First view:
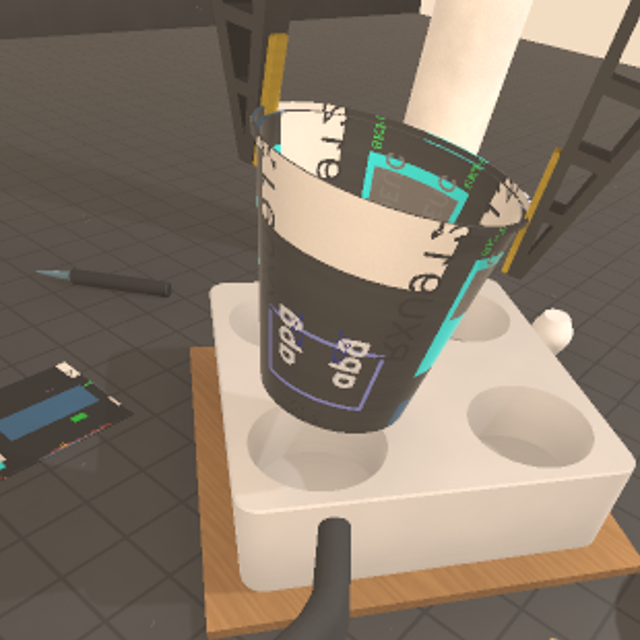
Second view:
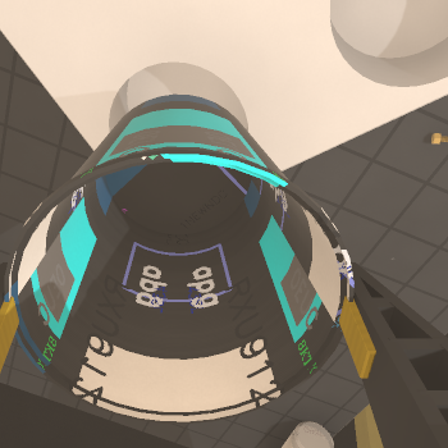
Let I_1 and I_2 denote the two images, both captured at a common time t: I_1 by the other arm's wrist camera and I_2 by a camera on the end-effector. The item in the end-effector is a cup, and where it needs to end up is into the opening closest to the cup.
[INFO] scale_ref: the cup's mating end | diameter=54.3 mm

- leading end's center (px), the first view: (334, 384)
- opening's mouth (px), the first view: (318, 441)
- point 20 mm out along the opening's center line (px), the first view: (320, 401)
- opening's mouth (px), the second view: (177, 134)
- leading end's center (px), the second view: (178, 170)
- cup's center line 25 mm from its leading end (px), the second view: (179, 205)
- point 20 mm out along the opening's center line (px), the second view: (168, 157)
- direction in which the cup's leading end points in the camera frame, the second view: [0.00, -0.59, 0.81]
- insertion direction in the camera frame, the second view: [0.16, -0.63, 0.76]
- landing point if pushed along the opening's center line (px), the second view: (190, 134)
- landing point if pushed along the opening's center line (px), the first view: (331, 444)

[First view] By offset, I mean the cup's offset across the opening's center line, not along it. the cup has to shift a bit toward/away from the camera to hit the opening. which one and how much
away, 1.6 mm

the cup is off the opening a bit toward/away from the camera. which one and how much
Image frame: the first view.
toward, 1.6 mm

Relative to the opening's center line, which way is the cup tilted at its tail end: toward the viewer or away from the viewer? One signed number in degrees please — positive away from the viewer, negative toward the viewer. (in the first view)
0

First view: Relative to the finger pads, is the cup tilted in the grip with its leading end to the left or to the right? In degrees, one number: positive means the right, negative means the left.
0

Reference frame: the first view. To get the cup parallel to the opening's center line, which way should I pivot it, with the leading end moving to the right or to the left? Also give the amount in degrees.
10° right
